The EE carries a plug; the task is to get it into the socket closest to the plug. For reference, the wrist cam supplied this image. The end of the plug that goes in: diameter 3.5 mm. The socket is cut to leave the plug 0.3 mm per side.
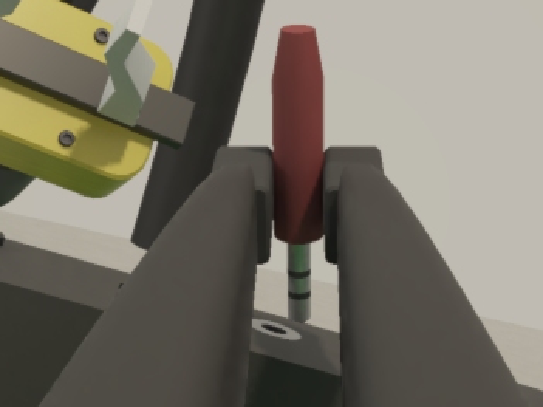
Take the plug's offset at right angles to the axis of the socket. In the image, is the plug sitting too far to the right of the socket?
Yes

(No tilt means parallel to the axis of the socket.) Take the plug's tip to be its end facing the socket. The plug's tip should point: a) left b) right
a

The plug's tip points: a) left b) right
b

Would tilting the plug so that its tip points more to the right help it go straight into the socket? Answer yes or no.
no

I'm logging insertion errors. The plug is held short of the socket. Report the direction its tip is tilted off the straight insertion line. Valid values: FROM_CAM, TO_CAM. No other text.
FROM_CAM

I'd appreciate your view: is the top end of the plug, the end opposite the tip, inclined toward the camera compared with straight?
Yes

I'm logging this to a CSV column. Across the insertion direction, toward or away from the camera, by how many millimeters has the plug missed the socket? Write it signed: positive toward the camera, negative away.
4.0
